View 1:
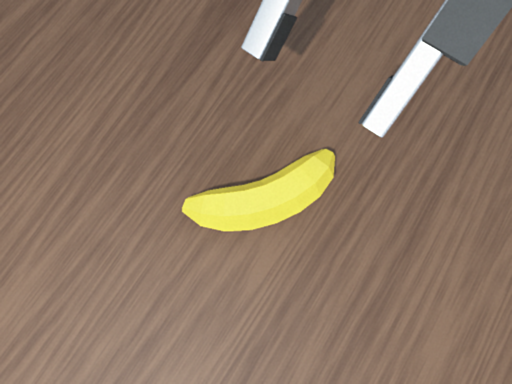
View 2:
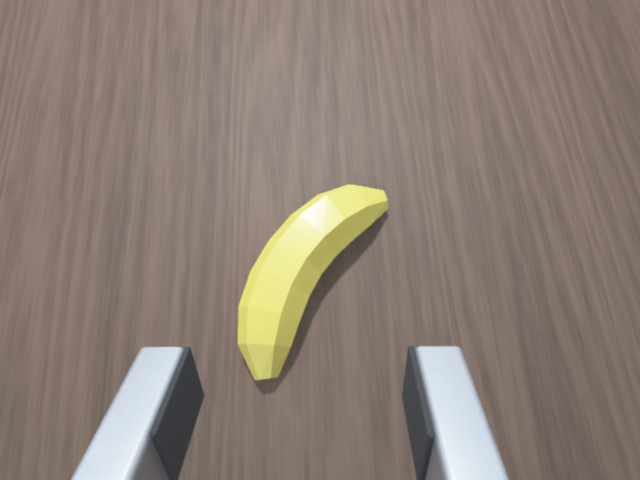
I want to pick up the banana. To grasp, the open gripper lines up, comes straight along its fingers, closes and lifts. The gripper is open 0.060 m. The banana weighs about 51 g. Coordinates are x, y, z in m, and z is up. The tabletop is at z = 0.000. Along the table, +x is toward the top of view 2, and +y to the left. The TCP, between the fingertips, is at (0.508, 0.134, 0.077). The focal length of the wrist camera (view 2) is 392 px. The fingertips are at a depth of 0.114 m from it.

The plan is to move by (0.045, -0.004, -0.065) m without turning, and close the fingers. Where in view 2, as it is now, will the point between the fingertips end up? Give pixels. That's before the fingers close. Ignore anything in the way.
(321, 271)

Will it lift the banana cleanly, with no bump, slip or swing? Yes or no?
No

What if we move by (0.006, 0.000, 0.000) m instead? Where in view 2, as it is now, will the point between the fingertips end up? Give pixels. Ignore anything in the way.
(299, 349)

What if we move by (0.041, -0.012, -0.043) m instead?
(339, 269)

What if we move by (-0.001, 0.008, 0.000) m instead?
(272, 375)

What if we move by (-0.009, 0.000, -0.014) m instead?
(303, 399)
